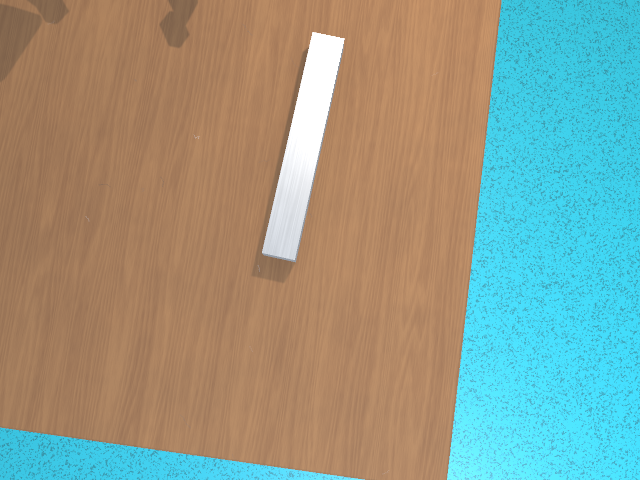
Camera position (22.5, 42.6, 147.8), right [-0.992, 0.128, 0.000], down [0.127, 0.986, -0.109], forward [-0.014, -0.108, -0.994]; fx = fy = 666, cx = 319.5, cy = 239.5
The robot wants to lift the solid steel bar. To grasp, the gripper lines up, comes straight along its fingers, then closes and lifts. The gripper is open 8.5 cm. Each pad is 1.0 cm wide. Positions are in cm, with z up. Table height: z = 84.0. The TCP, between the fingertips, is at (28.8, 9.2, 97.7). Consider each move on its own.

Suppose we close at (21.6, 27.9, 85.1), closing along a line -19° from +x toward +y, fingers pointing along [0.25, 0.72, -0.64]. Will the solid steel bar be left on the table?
No

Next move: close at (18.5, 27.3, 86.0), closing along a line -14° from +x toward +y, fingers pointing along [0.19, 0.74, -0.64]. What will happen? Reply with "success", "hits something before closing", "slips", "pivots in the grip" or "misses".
hits something before closing

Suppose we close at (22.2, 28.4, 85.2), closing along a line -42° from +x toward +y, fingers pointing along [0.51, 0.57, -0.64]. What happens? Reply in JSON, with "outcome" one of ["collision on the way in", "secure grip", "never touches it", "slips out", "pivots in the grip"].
{"outcome": "pivots in the grip"}

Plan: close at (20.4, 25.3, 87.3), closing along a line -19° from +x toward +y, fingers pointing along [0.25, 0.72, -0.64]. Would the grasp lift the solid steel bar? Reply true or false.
false

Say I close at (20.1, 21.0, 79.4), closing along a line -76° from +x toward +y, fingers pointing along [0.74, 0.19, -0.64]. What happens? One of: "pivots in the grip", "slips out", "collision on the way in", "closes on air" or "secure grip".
collision on the way in

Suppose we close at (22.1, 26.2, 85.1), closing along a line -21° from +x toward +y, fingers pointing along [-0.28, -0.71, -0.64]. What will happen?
It's held firmly, and lifts cleanly.
